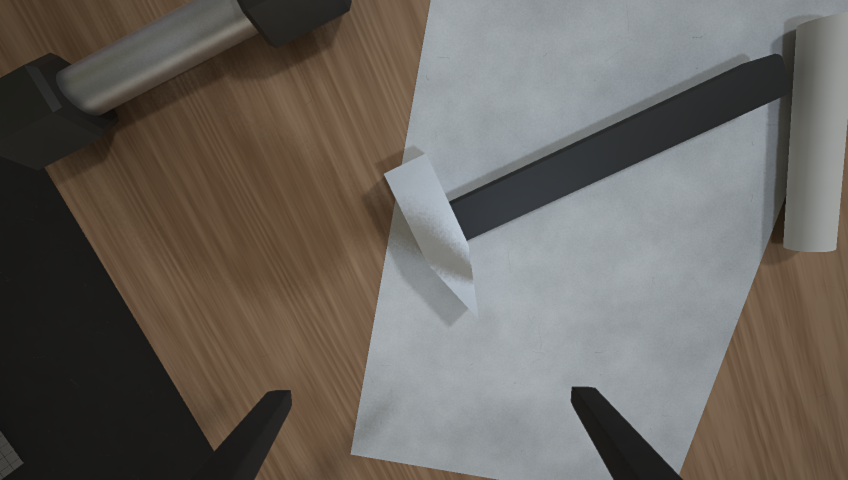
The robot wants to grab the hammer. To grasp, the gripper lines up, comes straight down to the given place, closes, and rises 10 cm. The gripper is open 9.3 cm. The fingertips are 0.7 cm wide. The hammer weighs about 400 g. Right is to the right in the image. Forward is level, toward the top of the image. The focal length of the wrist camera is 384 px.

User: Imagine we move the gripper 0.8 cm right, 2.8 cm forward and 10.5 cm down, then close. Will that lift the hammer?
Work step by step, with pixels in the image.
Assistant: Open fingertips: (363, 246) and (522, 244)
Their height above the table: 1.0 cm
Way in: clear.
The fingers overlap it by 1.5 cm from their tips.
Width at the pads: 2.7 cm
Once gripped, the pads press on it about 15° from head-on.
Weight: about 400 g
Center of mass: (454, 217), 1.8 cm horizontally from the middle of where it's gripped
The pads can hold that.
Answer: Yes
